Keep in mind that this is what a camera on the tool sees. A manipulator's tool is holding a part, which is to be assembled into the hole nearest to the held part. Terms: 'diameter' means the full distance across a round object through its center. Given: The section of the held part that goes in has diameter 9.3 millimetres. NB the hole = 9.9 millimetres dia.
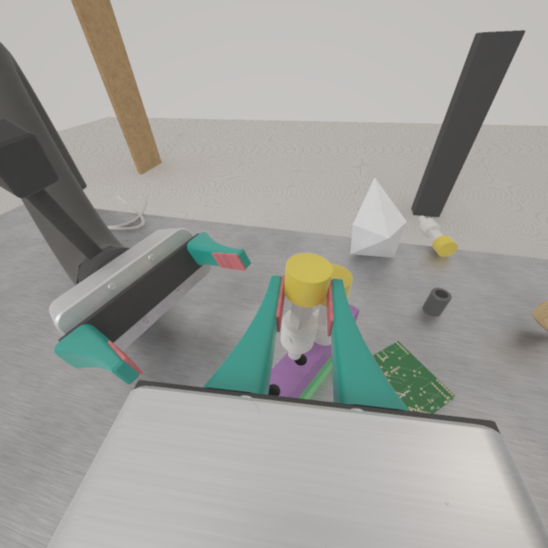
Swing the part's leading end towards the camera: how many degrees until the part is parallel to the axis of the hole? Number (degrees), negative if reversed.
-1
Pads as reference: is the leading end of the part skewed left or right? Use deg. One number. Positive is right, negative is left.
-5
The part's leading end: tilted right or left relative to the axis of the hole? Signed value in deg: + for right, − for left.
-4
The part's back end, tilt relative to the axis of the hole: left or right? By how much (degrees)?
right, 4 degrees
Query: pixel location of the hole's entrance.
(300, 359)
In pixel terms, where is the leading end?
(294, 354)
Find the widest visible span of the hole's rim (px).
13 px
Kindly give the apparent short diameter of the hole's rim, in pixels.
12 px
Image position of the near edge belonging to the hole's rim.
(300, 365)
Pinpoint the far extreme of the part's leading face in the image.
(294, 349)
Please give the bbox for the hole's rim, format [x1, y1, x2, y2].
[294, 353, 307, 365]
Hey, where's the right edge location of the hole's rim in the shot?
(307, 360)
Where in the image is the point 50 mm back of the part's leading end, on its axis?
(302, 309)
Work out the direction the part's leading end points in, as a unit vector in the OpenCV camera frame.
[-0.04, 0.75, 0.66]
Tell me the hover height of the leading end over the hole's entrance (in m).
0.0077 m
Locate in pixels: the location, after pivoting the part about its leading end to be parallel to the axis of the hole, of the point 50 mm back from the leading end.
(296, 310)
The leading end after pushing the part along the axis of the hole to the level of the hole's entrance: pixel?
(294, 359)
